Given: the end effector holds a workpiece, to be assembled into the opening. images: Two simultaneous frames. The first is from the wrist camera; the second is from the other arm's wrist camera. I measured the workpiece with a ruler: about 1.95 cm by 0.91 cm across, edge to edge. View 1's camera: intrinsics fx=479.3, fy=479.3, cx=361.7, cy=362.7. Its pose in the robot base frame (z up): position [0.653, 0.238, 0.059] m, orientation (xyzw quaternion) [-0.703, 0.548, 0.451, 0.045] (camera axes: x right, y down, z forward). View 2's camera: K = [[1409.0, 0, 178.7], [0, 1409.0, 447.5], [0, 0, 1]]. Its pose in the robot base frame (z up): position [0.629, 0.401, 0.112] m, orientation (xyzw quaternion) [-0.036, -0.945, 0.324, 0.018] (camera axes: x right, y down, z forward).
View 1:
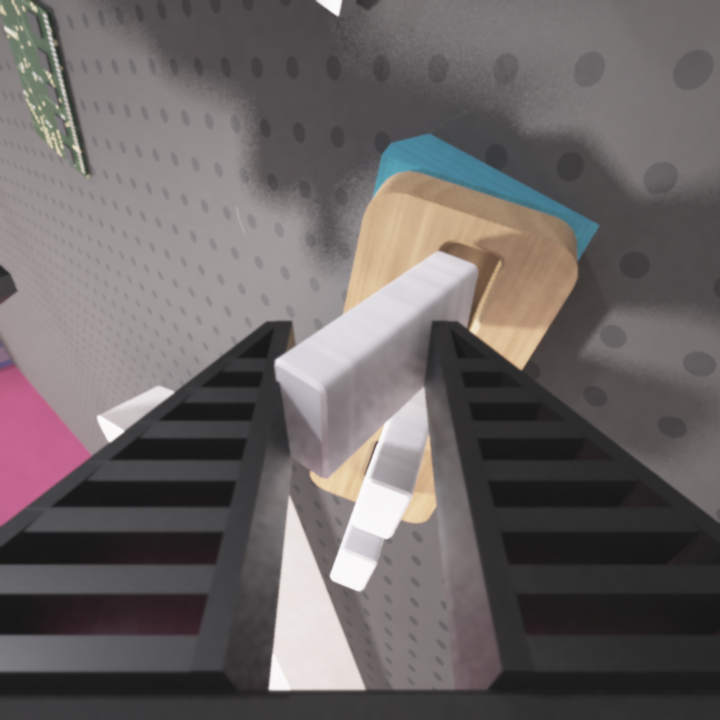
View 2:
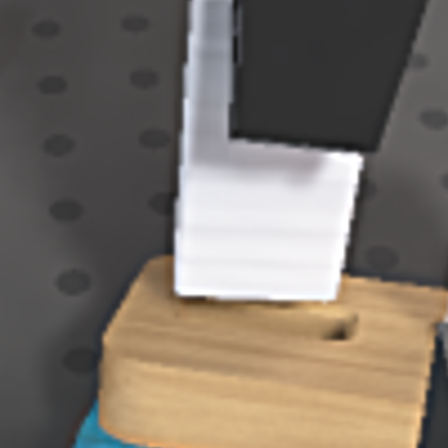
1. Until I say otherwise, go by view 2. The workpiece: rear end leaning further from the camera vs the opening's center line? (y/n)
No

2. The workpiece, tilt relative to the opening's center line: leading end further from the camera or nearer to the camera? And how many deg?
Further, 21.8 degrees

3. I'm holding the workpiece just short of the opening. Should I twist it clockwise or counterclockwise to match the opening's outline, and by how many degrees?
Clockwise, 10.8 degrees.

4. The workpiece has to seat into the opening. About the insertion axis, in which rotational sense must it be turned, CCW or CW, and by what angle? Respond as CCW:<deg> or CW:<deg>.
CW:10.8

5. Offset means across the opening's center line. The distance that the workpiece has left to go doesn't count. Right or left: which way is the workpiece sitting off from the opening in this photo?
left

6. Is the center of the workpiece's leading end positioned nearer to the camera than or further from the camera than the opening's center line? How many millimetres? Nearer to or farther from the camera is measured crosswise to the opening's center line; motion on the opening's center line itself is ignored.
Nearer, 1.0 mm

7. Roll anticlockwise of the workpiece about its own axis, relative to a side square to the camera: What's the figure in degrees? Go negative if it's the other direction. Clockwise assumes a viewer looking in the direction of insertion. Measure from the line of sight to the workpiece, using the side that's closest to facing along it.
6.7
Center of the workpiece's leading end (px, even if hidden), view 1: [450, 303]
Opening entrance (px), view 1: [457, 297]
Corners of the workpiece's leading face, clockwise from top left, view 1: [438, 252], [477, 266], [460, 349], [426, 333]
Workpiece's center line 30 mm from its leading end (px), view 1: [346, 387]
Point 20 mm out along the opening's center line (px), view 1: [438, 363]
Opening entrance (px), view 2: [262, 312]
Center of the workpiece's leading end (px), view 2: [254, 276]
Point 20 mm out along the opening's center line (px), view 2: [282, 151]
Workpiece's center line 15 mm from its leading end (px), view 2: [266, 175]
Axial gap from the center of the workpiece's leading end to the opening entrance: 4.7 mm
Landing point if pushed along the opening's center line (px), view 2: [249, 313]
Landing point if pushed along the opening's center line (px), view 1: [454, 289]

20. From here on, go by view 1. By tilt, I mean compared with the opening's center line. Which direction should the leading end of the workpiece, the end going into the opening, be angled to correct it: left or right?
left

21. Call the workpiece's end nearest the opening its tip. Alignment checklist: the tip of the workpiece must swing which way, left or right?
left
